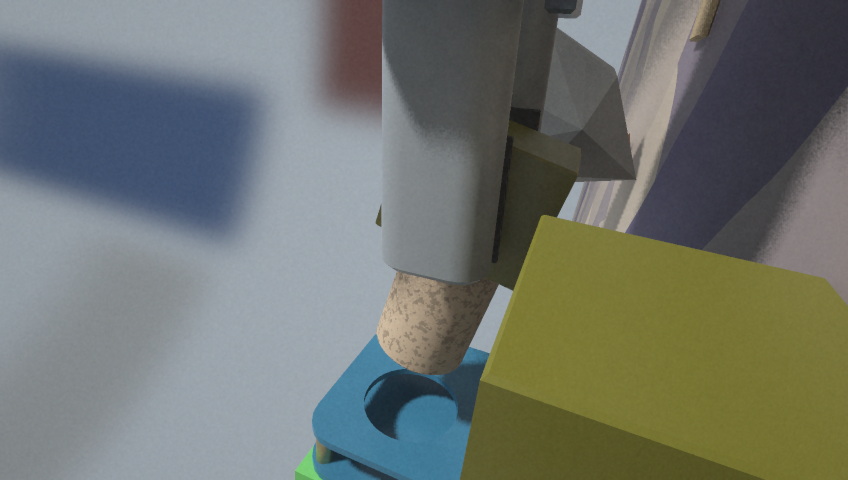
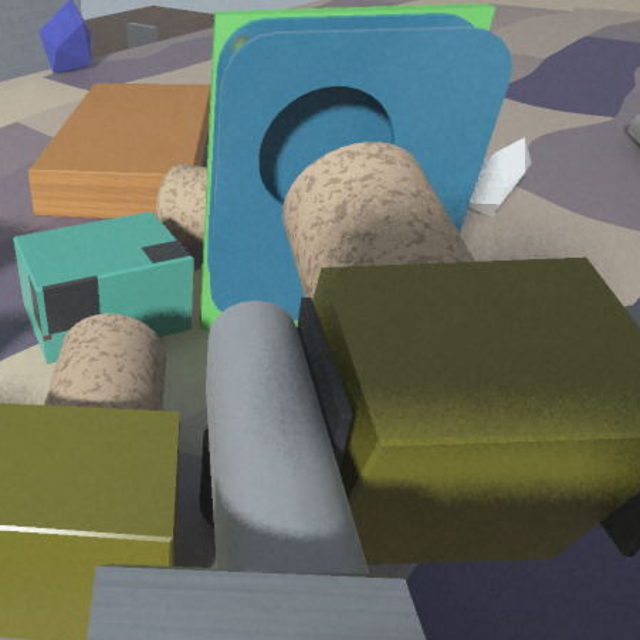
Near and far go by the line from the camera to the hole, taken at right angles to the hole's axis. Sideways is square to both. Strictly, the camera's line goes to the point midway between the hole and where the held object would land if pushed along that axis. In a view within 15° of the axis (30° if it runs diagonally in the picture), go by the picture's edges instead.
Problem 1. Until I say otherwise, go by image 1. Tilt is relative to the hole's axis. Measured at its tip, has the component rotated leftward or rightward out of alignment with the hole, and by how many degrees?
Leftward, 12°
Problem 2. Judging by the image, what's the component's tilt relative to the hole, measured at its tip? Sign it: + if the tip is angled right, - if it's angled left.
-12°
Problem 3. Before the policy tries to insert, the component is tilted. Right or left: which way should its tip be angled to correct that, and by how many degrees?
Right, 12 degrees
